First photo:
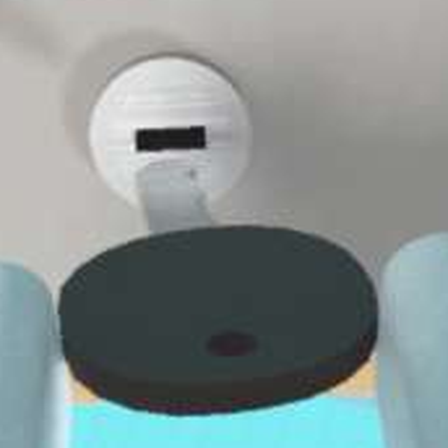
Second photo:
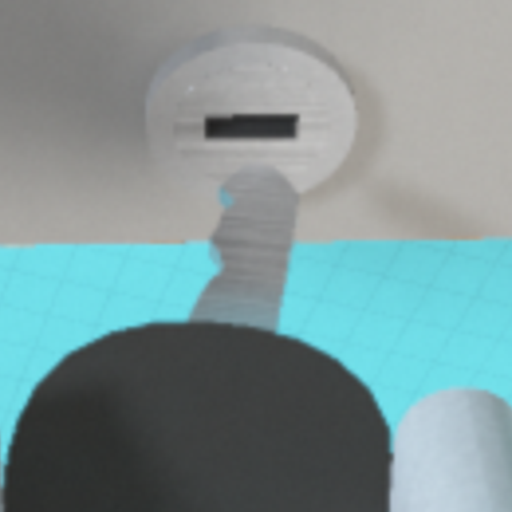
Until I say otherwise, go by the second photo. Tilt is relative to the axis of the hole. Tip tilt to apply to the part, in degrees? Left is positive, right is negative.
+11°
